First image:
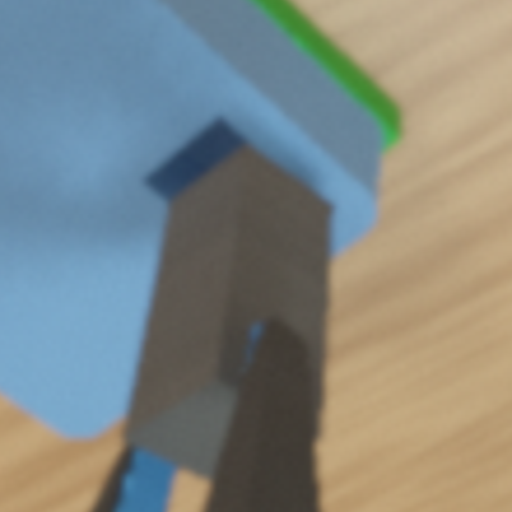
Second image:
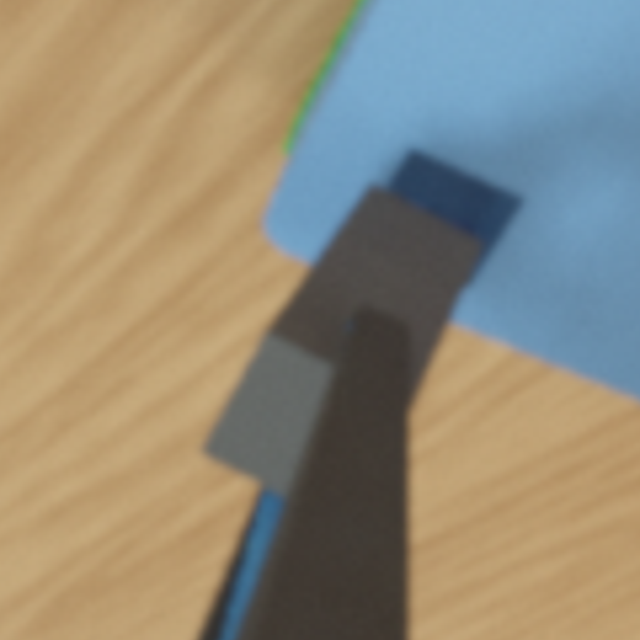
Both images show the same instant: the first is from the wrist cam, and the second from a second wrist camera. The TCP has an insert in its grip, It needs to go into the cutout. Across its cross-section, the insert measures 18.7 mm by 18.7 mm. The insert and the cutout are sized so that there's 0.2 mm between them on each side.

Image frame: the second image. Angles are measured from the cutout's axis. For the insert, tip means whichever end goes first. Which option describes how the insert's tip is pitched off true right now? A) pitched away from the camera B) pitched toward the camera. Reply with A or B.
A
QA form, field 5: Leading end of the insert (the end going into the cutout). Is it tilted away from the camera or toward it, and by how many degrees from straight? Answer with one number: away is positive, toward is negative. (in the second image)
9°
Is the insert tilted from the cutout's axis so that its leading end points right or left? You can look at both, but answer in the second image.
right
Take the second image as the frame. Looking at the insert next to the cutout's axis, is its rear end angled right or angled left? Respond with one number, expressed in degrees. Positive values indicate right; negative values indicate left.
-8
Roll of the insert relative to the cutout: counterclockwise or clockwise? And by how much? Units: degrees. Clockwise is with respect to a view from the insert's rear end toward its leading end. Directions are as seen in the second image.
0°
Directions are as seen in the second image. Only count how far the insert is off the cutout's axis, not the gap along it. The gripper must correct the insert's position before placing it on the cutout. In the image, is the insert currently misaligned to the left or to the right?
To the left
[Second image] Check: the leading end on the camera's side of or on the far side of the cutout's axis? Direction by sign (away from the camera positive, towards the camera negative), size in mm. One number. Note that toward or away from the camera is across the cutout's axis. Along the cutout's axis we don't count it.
4
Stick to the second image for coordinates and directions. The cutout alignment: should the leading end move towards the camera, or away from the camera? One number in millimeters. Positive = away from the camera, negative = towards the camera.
-4
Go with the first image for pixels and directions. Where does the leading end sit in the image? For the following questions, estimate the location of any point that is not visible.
(252, 202)
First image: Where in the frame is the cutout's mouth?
(222, 185)
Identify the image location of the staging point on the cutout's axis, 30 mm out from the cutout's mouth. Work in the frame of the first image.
(186, 298)
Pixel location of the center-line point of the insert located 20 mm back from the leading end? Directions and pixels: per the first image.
(240, 299)
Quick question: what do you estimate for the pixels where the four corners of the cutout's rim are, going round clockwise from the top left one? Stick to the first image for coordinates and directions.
(140, 180), (219, 114), (303, 189), (224, 250)
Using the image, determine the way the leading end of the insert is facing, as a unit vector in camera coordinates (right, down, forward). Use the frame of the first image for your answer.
[-0.06, -0.64, 0.76]
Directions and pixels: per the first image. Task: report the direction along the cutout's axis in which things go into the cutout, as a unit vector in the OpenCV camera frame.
[-0.02, -0.47, 0.88]
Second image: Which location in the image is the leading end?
(399, 262)
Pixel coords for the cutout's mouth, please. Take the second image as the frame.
(440, 219)
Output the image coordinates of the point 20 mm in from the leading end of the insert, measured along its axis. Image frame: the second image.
(361, 329)
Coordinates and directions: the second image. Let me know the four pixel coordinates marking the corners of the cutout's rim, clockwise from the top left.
(409, 146), (526, 198), (469, 288), (355, 240)
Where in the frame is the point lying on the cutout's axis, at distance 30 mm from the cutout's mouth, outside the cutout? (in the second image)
(416, 353)
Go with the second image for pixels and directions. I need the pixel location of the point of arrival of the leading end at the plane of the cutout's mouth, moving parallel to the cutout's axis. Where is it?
(405, 235)
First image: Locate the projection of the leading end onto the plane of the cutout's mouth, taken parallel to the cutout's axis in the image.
(258, 180)
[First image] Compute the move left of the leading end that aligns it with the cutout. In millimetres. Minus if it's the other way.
6
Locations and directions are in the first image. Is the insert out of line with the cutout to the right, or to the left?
right
